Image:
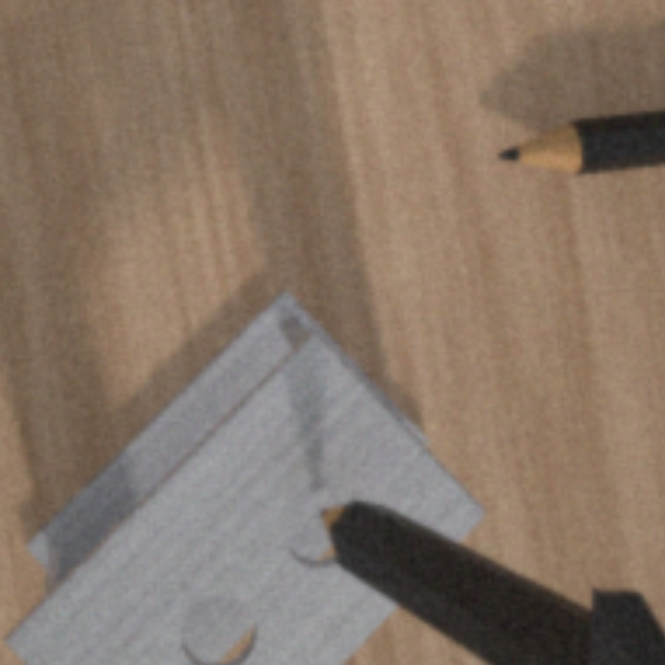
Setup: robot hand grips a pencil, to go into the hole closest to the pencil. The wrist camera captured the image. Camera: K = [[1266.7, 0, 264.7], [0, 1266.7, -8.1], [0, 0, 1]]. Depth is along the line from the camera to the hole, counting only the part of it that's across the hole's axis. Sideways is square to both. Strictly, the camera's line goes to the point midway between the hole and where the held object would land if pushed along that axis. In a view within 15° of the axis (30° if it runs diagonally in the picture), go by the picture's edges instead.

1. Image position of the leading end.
[322, 513]

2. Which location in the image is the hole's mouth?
[320, 529]

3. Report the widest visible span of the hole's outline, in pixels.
77 px

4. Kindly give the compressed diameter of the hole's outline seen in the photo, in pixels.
73 px

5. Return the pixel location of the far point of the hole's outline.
[335, 563]

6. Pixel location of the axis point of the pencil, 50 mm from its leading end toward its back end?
[510, 621]

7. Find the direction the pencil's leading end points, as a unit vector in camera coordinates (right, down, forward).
[-0.34, 0.16, 0.93]

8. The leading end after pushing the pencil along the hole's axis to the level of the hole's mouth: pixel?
[321, 510]

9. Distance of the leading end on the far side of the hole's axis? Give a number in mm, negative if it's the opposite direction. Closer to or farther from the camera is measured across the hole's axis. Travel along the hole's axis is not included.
-2.4

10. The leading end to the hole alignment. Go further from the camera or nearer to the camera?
further

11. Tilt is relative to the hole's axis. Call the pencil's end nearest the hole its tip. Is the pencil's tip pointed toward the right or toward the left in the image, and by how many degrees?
Toward the left, 15°

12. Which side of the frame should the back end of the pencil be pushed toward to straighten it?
Left
